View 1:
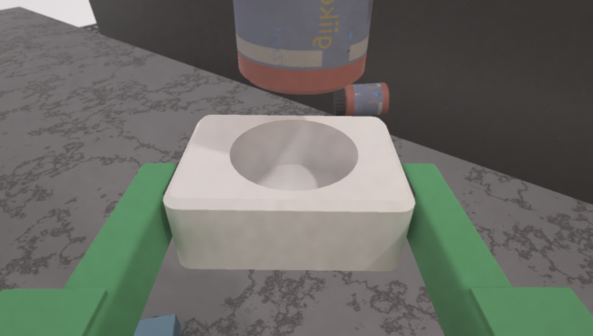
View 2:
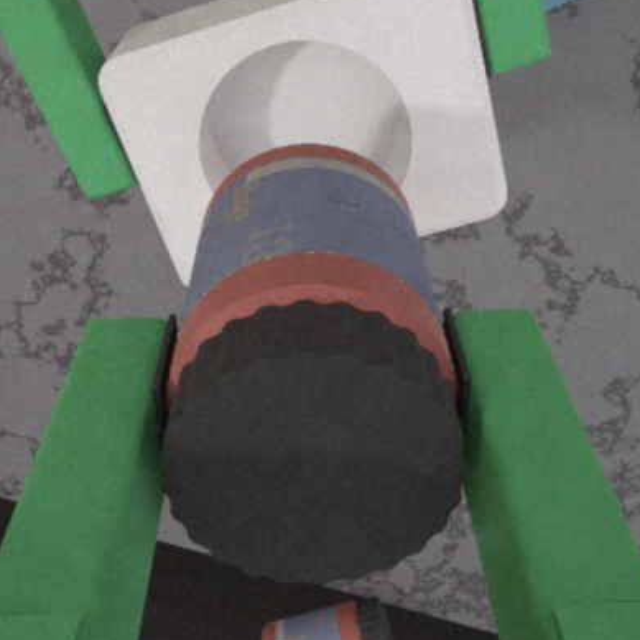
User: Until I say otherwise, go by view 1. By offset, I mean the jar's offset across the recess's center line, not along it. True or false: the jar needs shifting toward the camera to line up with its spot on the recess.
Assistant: True

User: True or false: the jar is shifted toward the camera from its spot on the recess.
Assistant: False

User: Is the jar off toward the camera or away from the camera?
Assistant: away from the camera

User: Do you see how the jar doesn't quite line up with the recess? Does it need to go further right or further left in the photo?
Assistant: It needs to go further left.
